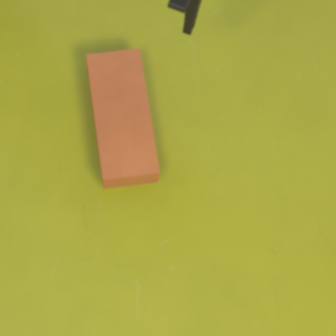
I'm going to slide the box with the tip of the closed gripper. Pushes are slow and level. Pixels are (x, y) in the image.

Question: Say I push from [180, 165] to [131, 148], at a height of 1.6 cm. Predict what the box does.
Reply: It slides, and turns clockwise by about 20° (seen from above).
